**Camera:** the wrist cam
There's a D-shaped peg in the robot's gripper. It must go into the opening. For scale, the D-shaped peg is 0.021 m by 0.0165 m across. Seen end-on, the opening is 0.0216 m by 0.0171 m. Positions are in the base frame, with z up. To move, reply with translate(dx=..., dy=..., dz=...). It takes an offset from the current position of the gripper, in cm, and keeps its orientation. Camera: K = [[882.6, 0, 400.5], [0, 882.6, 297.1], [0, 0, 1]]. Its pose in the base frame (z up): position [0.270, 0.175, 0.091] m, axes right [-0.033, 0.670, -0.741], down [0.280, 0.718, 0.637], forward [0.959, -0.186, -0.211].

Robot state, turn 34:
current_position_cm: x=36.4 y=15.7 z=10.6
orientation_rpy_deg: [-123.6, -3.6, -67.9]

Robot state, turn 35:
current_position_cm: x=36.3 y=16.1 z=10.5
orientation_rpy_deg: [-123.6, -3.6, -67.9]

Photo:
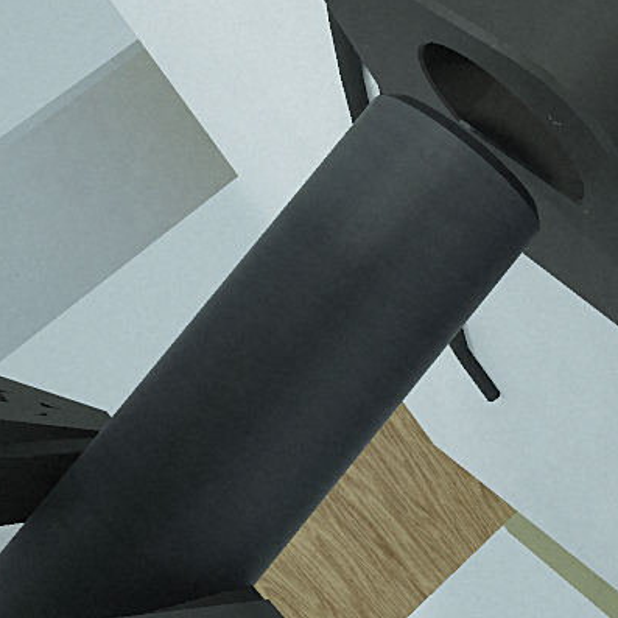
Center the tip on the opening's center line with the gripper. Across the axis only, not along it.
translate(dx=-0.1, dy=0.1, dz=0.0)
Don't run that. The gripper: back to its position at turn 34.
translate(dx=0.1, dy=-0.4, dz=0.1)
